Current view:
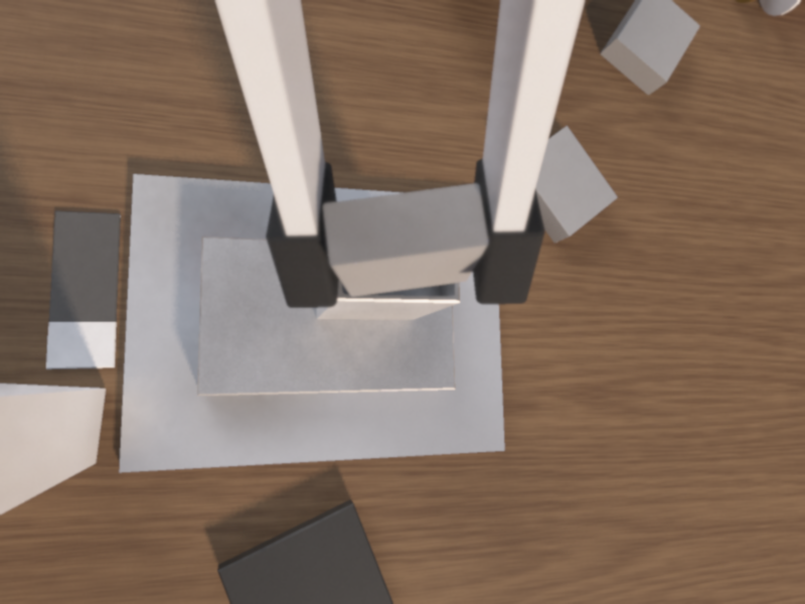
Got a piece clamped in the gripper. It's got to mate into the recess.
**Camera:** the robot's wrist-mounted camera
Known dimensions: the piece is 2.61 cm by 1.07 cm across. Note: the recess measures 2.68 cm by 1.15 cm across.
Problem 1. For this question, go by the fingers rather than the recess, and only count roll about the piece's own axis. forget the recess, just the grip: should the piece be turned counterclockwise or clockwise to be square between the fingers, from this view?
clockwise
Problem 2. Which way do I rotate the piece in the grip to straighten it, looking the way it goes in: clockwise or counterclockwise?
clockwise
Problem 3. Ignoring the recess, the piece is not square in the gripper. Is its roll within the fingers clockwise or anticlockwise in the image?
Anticlockwise
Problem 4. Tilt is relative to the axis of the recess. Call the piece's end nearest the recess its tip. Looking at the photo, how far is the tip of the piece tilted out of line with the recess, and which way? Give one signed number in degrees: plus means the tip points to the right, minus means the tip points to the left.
15°
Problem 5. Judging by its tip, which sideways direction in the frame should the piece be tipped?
Left
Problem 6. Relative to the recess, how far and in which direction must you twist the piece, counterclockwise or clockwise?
Twist it 6° clockwise.
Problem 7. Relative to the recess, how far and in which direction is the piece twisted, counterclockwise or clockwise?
It's twisted 6° counterclockwise.
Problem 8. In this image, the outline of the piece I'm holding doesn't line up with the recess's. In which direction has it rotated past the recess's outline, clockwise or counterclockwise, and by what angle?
Counterclockwise, 6°.
